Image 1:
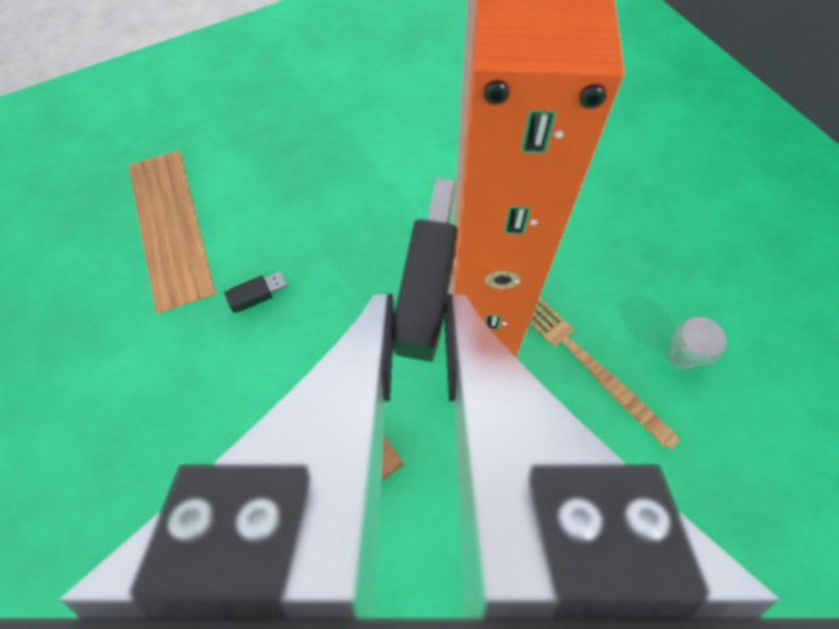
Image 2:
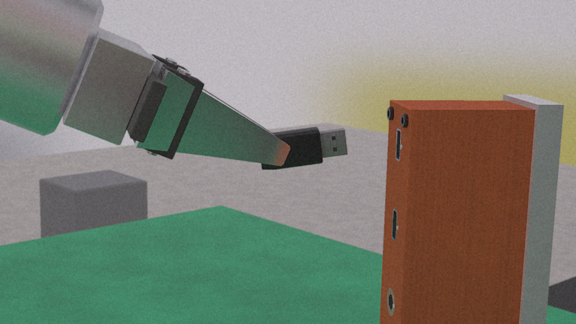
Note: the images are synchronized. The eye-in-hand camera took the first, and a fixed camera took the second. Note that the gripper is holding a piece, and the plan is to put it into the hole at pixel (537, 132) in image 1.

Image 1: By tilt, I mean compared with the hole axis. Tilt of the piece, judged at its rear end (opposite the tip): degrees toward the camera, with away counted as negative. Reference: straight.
-8°
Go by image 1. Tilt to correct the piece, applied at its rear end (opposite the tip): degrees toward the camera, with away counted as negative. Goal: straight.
8°
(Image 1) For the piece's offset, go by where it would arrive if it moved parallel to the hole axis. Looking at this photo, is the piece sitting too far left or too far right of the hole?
It's sitting too far left.
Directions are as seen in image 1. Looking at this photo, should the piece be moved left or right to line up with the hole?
It should be moved right.
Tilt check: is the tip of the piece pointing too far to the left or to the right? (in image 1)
right
